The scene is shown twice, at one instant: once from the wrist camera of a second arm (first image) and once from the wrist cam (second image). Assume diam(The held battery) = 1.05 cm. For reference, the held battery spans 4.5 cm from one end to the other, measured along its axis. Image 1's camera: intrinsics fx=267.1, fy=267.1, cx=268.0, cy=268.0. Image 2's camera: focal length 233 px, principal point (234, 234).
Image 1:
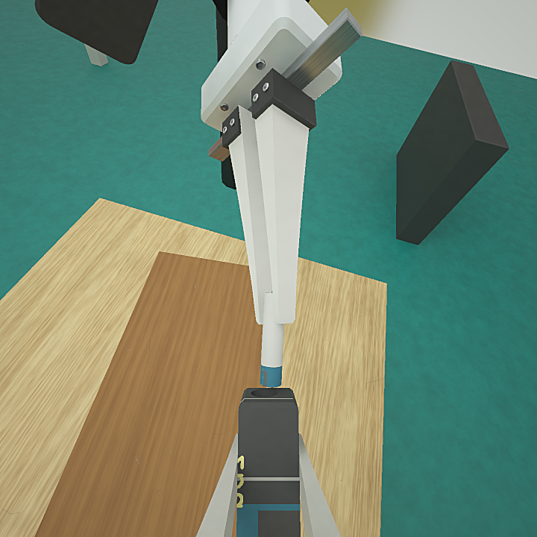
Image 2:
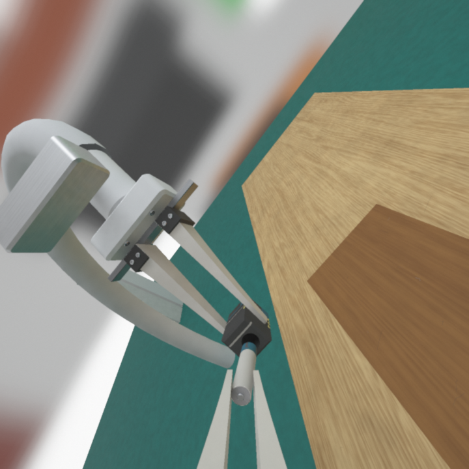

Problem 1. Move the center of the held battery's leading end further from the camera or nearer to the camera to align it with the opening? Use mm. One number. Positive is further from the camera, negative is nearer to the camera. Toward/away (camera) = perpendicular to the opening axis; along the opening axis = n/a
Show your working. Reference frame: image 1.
Image 1: tip at (270, 384), opening at (264, 392)
Image 2: tip at (249, 349), opening at (250, 342)
Let g be the gap along the axis, d the offset away from image 1's camera, and s the offset to the right in image 1
s ≈ 3.0 mm
In image 1 it looks 3.8 mm out along the axis: 0.96 g + 0.27 d = 3.8
In image 2 it looks -0.5 mm across the axis (right is positive): 0.79 d - 0.62 s = -0.5
Solving: g = 3.5 mm, d = 1.7 mm
=> -1.7
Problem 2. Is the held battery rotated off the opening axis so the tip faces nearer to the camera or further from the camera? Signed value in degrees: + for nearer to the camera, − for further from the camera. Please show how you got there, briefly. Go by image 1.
If it were straight, the held battery would be seen about 76° from end-on
It's seen about 73° from end-on
Its back end leans 76 - 73 = 3° nearer to the camera, so its tip points further from the camera
=> -3
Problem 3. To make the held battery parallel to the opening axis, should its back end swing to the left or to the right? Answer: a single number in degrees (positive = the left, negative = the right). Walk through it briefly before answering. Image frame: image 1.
Tip at (270, 384)
30 mm back along its center line: (273, 321)
If it were straight, that would be at (270, 321)
The difference has a component of 3.0 px to the right
At about 2.0 px/mm, that's 3.0 / 2.0 = 1.5 mm
Its back end leans asin(1.5 / 30) = 3° that way, so its tip points to the left
=> 3
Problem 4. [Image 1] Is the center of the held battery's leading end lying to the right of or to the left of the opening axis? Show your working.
Tip at (270, 384), opening at (264, 392)
Gap along the axis ≈ 3.4 mm
Pushed straight in, it lands at (270, 391)
Its miss has a component of 6.3 px to the right
Scale that way ≈ 2.09 px/mm
Offset = 6.3 / 2.09 = 3.0 mm
=> Right
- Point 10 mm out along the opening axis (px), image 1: (264, 370)
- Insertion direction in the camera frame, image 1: [0.00, 0.99, -0.16]
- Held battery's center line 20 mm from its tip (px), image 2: (246, 367)
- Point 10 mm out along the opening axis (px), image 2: (250, 349)
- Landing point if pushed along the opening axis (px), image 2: (249, 346)
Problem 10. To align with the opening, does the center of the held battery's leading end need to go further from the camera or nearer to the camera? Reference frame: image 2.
Nearer
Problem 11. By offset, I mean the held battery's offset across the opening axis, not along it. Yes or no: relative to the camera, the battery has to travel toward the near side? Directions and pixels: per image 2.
Yes
